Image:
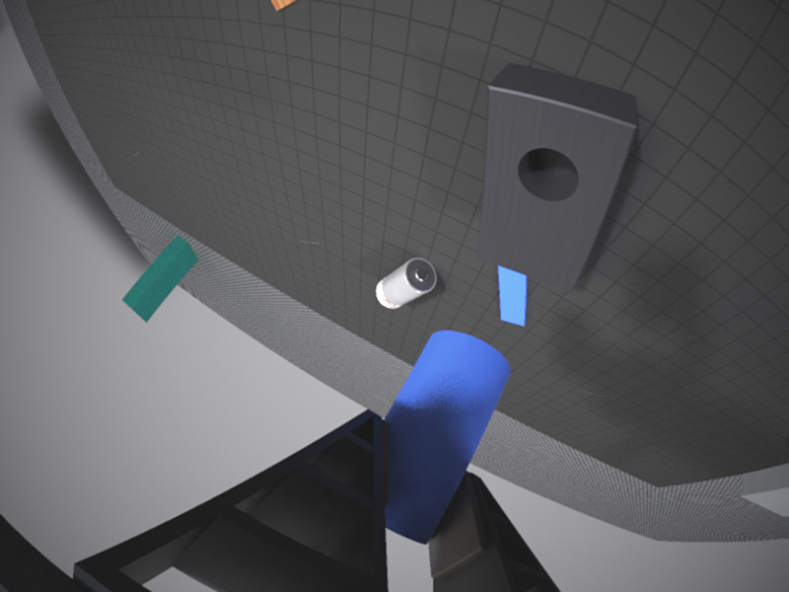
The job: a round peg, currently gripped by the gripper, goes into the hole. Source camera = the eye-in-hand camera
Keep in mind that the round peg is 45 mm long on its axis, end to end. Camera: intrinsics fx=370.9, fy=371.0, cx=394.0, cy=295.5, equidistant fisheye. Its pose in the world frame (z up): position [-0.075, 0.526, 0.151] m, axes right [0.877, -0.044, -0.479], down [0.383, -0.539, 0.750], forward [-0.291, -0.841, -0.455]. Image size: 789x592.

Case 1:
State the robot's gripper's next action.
It's lined up and straight, so push it straight in.
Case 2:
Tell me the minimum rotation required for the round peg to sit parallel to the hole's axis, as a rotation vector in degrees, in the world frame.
[0, 0, 0]
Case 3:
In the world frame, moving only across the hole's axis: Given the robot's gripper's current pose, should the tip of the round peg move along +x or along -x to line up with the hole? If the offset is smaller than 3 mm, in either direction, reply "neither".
neither
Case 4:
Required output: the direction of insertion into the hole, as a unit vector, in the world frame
[0.00, 0.00, -1.00]
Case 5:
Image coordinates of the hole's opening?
[547, 175]
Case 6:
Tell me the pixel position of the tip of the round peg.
[469, 357]
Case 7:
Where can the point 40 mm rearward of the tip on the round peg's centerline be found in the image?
[392, 502]
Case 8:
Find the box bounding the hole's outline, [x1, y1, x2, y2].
[517, 148, 578, 201]
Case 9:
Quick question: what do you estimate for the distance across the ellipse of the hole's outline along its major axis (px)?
63 px
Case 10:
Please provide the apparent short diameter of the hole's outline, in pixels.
50 px
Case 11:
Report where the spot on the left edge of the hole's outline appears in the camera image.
[518, 164]
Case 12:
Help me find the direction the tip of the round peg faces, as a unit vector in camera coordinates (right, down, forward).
[0.48, -0.75, 0.46]
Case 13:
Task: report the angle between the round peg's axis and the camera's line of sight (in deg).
66°
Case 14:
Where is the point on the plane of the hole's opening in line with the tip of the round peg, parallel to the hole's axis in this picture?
[546, 174]
